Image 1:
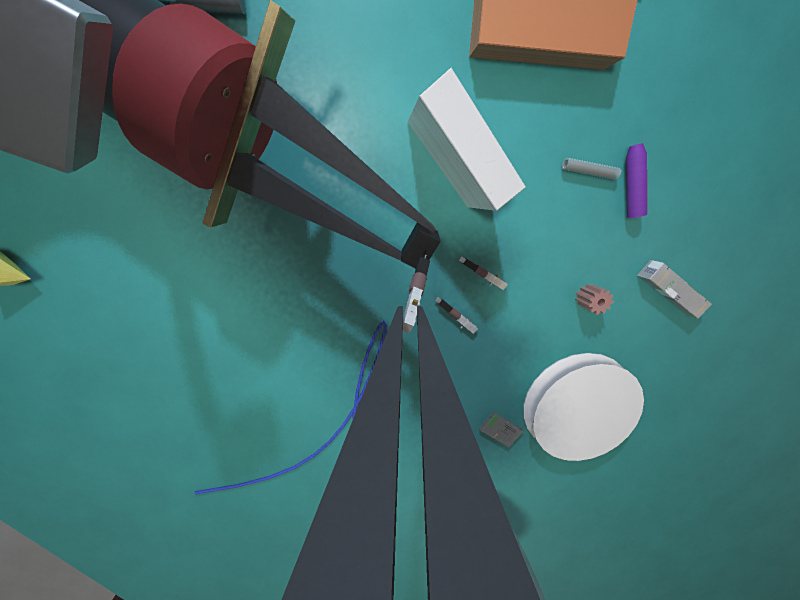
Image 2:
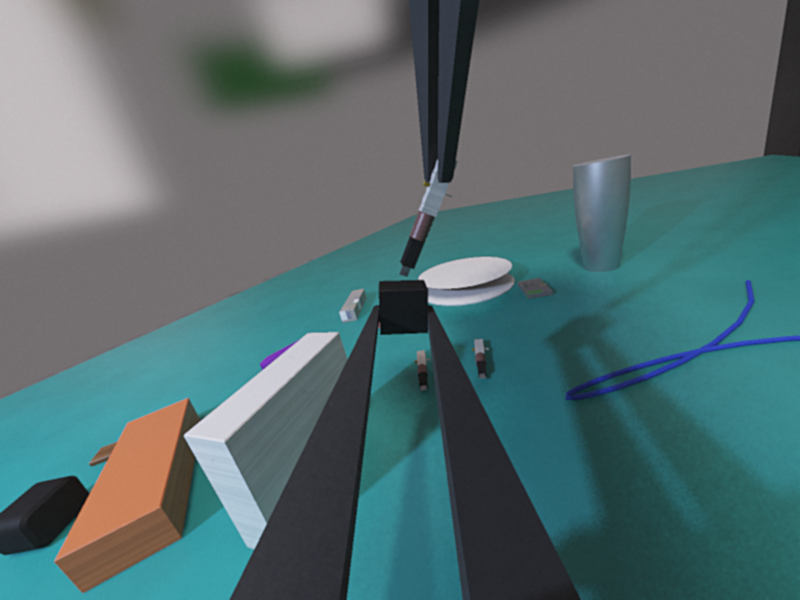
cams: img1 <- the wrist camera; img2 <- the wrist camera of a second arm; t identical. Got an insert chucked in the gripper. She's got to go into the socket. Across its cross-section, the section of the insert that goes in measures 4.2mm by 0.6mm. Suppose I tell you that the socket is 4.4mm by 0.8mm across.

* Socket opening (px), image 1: (424, 253)
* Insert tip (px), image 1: (425, 256)
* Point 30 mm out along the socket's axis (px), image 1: (427, 273)
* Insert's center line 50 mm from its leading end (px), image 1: (407, 324)
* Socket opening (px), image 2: (401, 283)
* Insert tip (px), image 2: (403, 275)
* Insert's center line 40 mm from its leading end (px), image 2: (436, 188)
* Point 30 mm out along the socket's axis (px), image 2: (400, 215)
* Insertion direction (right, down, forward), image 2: [0.01, 0.94, 0.35]
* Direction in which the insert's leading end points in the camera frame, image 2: [-0.35, 0.88, 0.33]
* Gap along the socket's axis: 3 mm
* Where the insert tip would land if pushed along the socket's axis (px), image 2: (403, 282)
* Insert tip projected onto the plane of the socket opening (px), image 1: (424, 254)
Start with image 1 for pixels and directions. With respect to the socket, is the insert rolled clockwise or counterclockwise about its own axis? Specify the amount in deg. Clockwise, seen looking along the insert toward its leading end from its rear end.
Unclear from this view: probably between 20.0° clockwise and 13.0° counterclockwise. I'd look again from closer, or from another side.
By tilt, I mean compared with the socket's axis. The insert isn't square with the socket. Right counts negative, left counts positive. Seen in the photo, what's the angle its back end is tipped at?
13.4°
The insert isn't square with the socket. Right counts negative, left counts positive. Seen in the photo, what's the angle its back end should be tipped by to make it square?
-13.4°
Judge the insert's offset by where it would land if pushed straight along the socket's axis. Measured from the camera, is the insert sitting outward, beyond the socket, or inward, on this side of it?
Outward
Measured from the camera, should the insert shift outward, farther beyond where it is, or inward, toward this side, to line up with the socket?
Inward
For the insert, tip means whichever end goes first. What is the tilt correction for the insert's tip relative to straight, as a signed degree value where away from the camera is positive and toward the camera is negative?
+16.5°
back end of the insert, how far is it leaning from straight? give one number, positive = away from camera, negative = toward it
+16.5°
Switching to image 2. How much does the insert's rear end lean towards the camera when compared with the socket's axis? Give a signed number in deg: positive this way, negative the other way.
0.2
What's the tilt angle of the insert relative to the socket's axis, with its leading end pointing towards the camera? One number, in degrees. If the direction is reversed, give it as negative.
-0.2
